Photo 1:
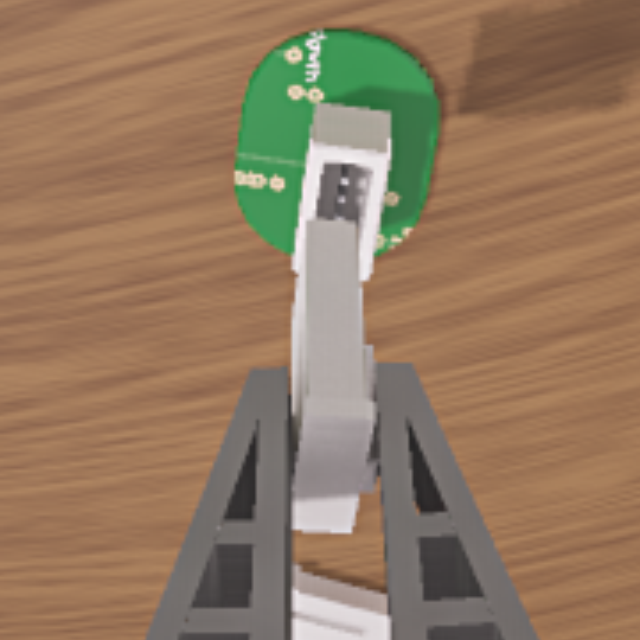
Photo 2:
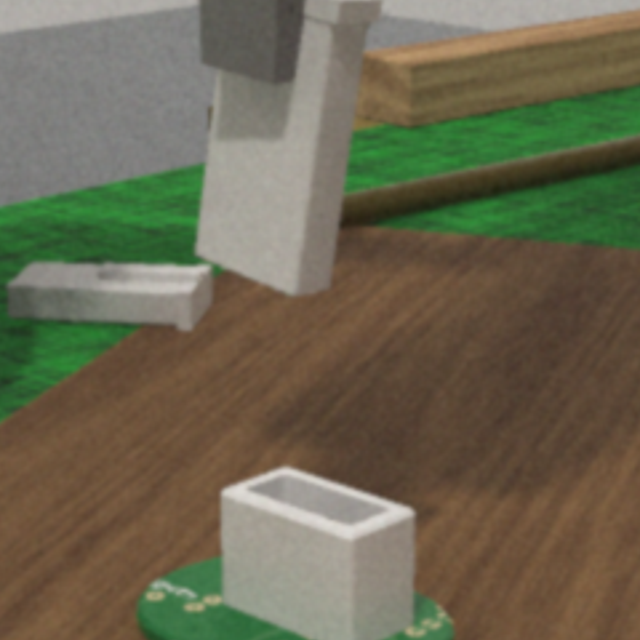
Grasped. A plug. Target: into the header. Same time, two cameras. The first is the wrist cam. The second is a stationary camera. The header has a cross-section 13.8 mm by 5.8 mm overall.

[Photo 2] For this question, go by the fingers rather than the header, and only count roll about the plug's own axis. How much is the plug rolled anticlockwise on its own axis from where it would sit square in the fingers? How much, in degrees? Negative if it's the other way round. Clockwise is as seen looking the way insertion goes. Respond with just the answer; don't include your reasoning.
-9

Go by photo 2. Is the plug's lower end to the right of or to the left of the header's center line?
left

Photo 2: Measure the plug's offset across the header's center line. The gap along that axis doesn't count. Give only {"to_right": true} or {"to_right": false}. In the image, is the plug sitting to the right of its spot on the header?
{"to_right": false}

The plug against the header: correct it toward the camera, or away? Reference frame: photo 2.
toward the camera

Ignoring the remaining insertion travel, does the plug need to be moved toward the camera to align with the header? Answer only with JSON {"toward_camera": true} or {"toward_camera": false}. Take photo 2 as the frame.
{"toward_camera": true}

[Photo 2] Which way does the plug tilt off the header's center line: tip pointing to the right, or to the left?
left

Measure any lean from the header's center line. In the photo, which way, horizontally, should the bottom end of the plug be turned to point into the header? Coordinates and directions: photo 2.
Right
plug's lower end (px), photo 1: x=324, y=270
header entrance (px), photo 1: x=340, y=215
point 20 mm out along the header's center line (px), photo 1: x=333, y=312
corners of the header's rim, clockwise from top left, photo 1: x=322, y=159, x=374, y=166, x=356, y=269, x=307, y=262
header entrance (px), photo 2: x=316, y=499
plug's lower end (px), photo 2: x=261, y=273
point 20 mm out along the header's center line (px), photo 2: x=317, y=293
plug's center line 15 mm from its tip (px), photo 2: x=282, y=113
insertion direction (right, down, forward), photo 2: [-0.01, 0.94, 0.34]
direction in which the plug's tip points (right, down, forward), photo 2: [-0.14, 0.92, 0.36]
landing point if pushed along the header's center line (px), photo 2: x=263, y=489
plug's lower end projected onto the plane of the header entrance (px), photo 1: x=333, y=171
